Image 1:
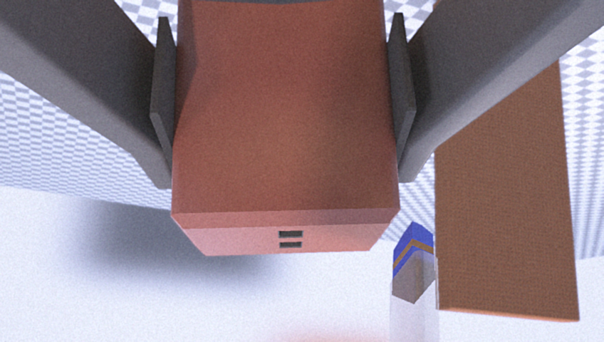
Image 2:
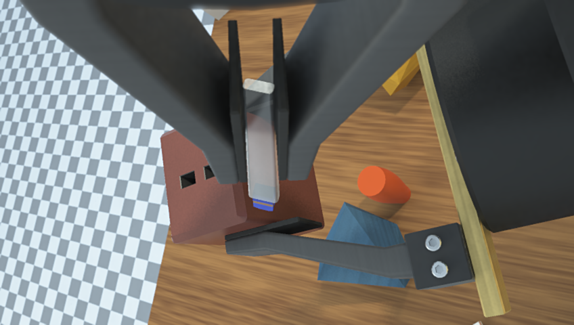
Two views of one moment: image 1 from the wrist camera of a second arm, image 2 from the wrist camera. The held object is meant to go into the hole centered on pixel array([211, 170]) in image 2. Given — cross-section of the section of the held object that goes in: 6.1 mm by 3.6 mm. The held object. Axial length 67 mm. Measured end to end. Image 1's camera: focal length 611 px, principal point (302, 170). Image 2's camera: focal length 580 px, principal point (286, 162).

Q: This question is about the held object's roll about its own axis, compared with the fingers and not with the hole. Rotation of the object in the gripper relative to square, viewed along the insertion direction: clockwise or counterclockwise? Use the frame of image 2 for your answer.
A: Clockwise

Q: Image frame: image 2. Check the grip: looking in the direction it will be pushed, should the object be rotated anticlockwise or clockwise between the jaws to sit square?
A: It should be rotated anticlockwise between the jaws.

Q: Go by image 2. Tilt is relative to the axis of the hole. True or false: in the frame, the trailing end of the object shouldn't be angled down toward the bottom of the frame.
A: False

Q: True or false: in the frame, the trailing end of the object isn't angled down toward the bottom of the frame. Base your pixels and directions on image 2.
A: True

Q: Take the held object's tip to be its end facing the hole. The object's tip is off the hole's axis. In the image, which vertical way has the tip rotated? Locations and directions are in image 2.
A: Down

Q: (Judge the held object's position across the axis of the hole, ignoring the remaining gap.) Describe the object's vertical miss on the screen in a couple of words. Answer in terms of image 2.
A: Too far down

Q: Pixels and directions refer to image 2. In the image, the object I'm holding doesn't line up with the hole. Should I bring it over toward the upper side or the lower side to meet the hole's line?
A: upper

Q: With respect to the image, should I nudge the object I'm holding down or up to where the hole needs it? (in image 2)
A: up

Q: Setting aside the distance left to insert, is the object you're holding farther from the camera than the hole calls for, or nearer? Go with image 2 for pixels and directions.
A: Nearer

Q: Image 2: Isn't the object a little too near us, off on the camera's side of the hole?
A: Yes

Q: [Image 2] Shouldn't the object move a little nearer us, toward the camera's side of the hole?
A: No

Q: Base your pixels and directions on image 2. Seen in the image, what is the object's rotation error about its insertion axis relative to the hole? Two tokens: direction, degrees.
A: clockwise 20

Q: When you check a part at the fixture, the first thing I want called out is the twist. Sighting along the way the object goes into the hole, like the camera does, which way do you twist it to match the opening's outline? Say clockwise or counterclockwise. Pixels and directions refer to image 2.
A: counterclockwise

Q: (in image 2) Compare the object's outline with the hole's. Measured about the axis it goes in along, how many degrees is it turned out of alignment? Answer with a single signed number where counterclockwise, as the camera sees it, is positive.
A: -20 degrees

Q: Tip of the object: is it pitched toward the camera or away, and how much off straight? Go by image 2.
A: Away, 31°

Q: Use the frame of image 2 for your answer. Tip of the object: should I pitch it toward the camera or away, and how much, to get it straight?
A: Toward, 31°
